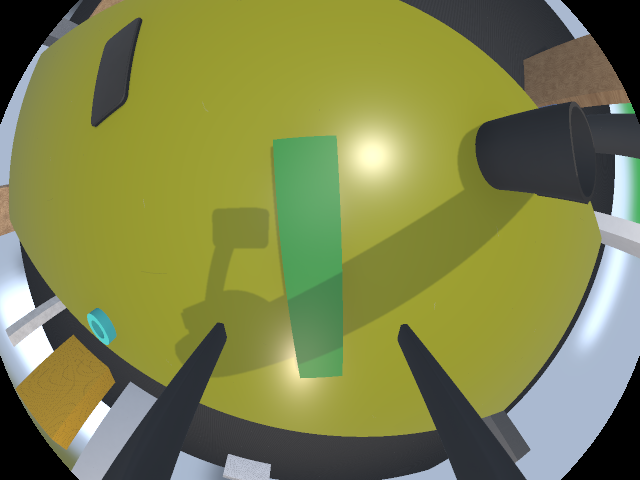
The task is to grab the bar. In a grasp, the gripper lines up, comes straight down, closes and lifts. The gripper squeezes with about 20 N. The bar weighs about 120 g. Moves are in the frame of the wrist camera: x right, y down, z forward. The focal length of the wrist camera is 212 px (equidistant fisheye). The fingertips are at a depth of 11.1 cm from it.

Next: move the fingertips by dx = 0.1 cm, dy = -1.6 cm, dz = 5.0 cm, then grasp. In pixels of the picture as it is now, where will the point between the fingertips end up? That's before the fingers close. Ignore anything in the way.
[316, 289]

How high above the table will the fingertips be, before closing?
1.0 cm

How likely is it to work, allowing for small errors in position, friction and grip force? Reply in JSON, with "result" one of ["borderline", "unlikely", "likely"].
{"result": "likely"}
